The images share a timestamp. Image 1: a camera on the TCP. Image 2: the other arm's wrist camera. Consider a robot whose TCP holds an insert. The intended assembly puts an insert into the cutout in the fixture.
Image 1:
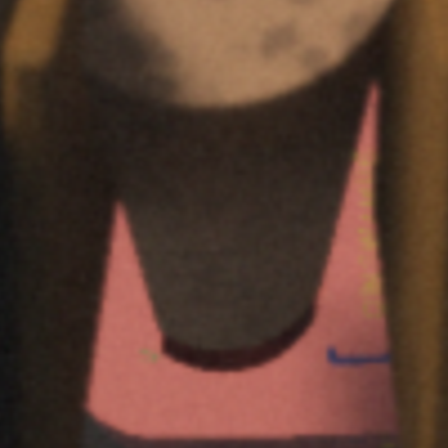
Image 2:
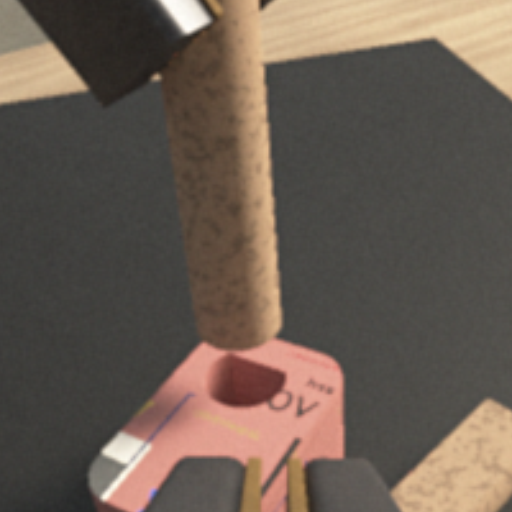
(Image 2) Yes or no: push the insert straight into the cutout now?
No. Turn the insert 2 deg counterclockwise, as seen from its tail end. Then guide it straight in.
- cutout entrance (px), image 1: (222, 274)
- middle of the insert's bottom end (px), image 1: (221, 247)
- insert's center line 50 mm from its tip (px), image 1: (214, 96)
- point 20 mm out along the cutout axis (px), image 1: (224, 234)
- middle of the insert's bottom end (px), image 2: (238, 324)
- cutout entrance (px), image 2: (245, 377)
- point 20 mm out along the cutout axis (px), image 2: (236, 305)
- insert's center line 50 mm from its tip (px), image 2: (213, 94)
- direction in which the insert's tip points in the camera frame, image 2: [0.05, 0.82, 0.57]
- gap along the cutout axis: 14.9 mm
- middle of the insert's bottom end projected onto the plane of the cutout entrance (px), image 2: (245, 376)
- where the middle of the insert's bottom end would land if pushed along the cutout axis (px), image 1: (220, 275)
